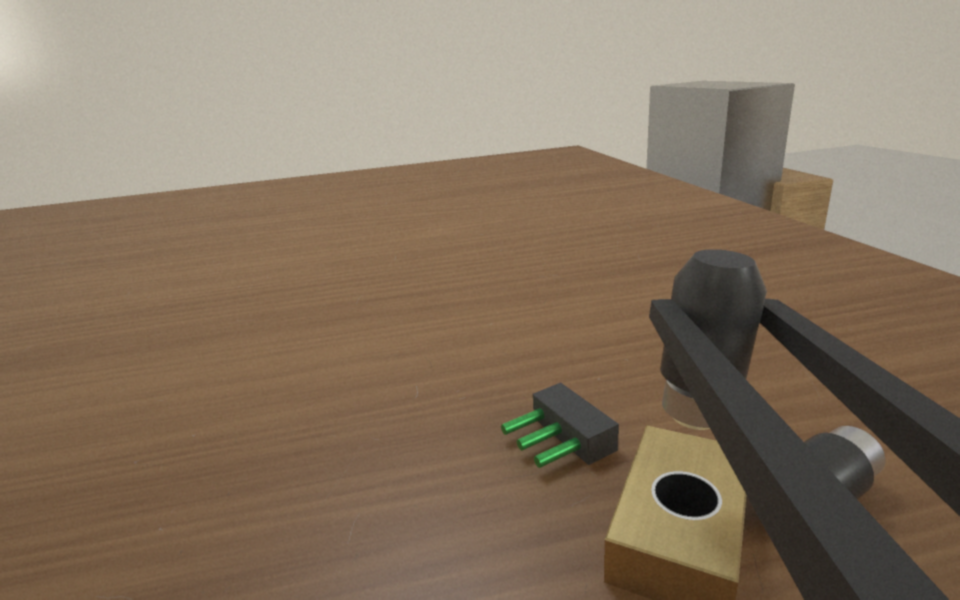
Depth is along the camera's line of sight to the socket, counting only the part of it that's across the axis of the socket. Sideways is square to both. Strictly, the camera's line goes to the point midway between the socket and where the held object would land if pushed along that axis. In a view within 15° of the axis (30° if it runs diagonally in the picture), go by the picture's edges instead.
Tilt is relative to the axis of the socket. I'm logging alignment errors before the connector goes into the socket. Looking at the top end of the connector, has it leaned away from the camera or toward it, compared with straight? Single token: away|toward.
away
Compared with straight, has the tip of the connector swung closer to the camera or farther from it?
closer
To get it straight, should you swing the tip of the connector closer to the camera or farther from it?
farther
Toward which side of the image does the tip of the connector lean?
Left
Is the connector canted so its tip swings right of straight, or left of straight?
Left
